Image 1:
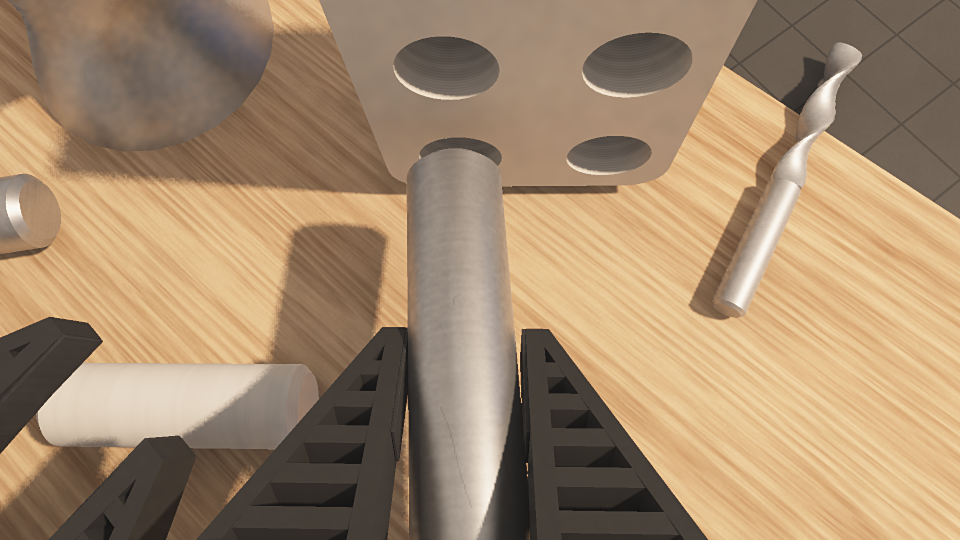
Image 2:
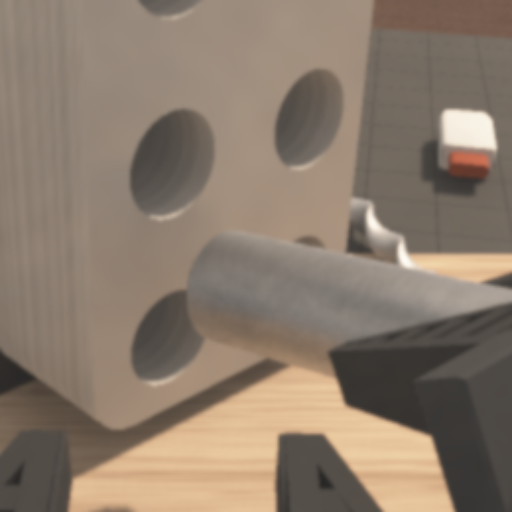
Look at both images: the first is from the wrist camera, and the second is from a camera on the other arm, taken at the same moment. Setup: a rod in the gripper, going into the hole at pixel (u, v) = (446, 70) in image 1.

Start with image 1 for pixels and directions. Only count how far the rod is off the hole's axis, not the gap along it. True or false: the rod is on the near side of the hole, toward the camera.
False
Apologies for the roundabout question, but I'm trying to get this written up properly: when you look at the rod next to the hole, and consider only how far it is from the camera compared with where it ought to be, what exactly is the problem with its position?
It's too far from the camera
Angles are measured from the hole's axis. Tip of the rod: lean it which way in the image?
Right
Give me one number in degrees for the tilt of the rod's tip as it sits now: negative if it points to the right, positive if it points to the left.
+4°
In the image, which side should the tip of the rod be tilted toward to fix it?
Right
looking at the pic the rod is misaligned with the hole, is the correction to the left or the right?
to the left
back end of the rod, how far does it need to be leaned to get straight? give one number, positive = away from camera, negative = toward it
+10°
